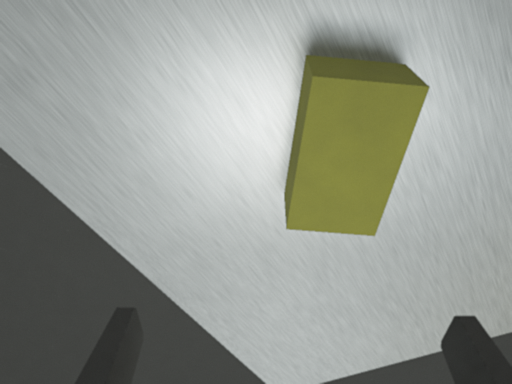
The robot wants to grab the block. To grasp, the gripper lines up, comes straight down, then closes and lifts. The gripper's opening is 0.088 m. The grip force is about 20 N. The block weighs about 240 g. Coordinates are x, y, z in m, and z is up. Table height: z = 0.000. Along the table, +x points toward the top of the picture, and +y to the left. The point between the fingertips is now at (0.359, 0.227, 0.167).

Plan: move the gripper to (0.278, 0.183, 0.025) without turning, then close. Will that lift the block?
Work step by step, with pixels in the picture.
Open fingertips: (275, 220) and (396, 222)
Their height above the table: 0.025 m
Way in: clear.
The fingers overlap it by 0.016 m from their tips.
Width at the pads: 0.061 m
Once gripped, the pads press on it head-on.
Weight: about 240 g
Center of mass: (342, 151), 0.052 m horizontally from the middle of where it's gripped
The pads can hold that.
Answer: Yes.

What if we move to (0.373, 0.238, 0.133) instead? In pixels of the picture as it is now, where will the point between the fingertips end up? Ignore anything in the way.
(256, 209)

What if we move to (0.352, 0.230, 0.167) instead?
(281, 339)

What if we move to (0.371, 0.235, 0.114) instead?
(266, 184)

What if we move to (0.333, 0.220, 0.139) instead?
(302, 302)

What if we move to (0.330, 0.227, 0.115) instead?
(282, 260)

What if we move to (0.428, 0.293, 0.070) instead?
(121, 0)

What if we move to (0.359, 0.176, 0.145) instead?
(441, 268)

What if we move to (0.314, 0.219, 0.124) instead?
(299, 301)
